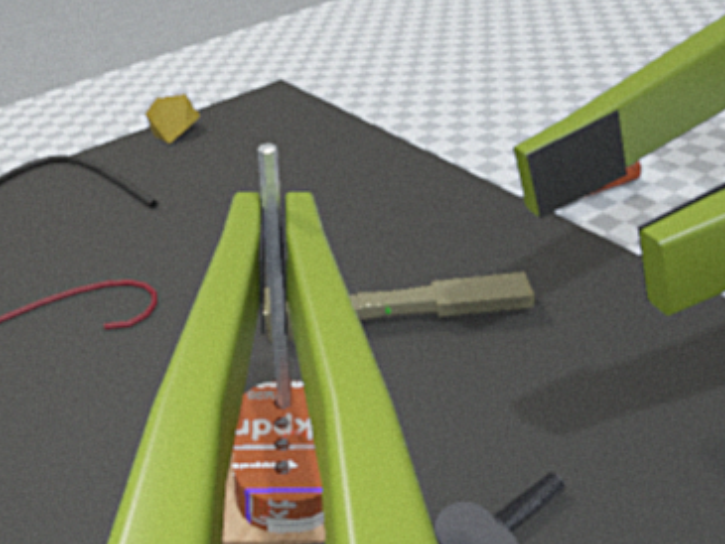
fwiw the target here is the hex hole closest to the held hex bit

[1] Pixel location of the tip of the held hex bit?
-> (285, 403)
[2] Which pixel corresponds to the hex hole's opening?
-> (281, 423)
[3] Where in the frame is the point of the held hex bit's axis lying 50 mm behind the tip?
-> (275, 263)
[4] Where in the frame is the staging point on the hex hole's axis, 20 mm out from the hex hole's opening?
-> (281, 374)
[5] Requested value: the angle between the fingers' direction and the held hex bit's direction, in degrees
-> 92.3°
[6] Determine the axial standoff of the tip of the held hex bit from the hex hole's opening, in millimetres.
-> 8 mm
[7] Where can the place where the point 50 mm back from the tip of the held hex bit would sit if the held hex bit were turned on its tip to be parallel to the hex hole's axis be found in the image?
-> (285, 266)
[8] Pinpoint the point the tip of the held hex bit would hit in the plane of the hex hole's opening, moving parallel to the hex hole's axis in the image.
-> (285, 421)
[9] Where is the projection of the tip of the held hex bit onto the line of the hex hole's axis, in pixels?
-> (281, 405)
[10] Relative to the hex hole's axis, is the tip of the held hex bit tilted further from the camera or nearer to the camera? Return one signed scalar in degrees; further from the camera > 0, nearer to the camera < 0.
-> -2.1
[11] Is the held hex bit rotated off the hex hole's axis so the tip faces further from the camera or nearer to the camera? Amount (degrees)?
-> Nearer, 2.1°
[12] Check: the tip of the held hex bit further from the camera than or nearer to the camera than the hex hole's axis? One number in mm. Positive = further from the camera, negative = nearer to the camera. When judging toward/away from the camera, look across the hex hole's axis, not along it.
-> 1
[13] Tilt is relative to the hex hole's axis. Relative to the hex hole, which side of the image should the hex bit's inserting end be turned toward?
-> Left
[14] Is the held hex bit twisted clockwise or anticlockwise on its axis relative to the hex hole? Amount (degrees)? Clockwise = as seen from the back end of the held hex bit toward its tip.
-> Can't tell exactly from this view: somewhere between 22.0° clockwise and 17.0° anticlockwise. A closer look or another angle would help.
